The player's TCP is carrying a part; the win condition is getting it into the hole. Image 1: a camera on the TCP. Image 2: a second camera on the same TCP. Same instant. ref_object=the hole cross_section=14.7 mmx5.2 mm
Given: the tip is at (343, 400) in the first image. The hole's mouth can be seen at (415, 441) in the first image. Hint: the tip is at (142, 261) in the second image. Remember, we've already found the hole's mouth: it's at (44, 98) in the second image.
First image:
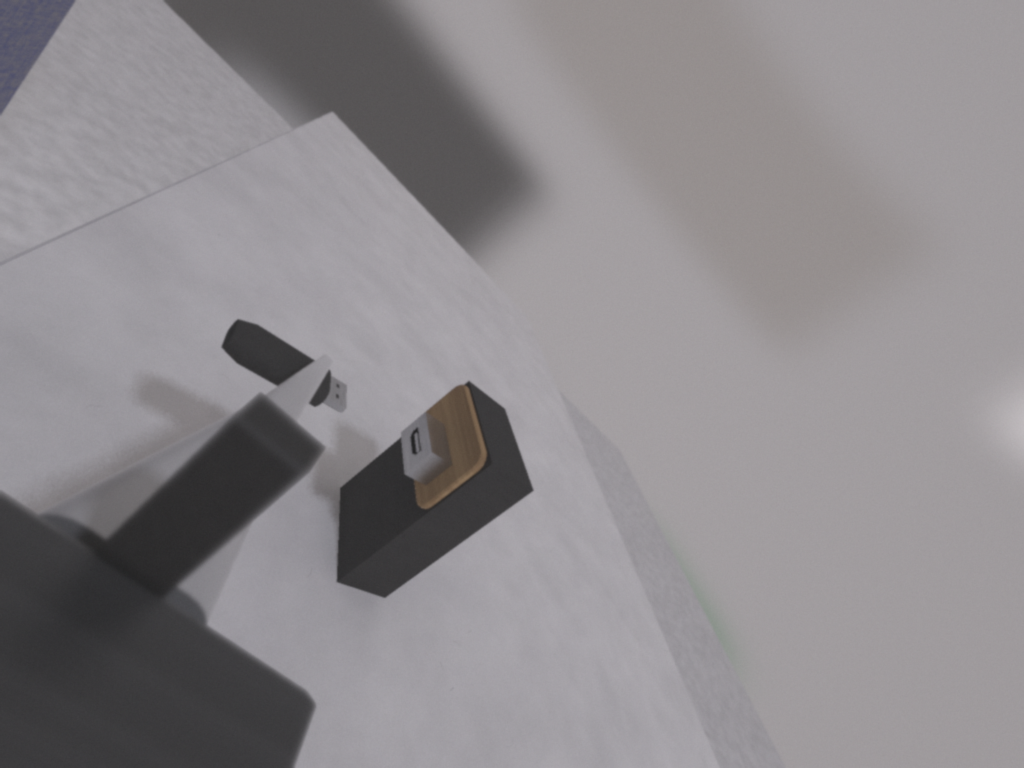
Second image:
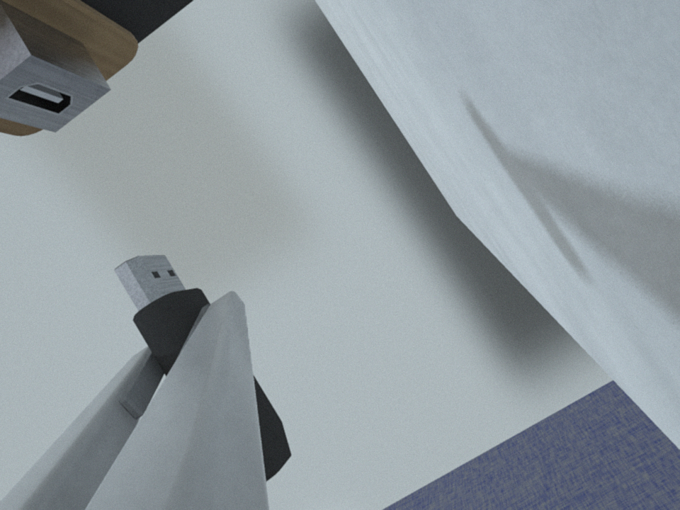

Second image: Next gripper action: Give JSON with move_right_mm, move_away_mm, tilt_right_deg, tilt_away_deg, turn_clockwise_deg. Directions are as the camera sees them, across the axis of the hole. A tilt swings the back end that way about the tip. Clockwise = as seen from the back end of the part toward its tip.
{"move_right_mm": 0.0, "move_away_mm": 0.9, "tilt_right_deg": 0, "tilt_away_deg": 0, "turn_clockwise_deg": 0}
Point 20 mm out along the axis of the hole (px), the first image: (379, 419)
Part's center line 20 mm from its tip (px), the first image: (297, 372)
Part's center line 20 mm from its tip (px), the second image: (198, 353)
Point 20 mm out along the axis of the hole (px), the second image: (96, 184)
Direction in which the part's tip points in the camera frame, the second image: [-0.54, -0.84, 0.10]
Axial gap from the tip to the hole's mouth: 37.5 mm
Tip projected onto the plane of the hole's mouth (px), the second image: (43, 96)
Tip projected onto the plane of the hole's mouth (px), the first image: (414, 443)
